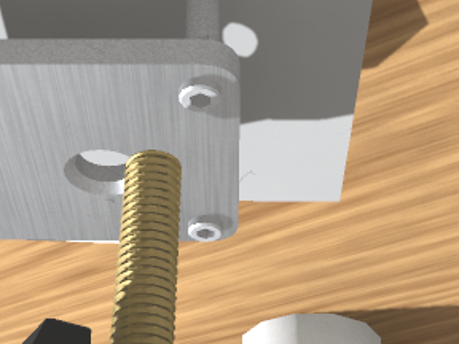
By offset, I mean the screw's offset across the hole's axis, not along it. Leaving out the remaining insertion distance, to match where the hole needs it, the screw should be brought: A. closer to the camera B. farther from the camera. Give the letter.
B

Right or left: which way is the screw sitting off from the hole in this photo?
right
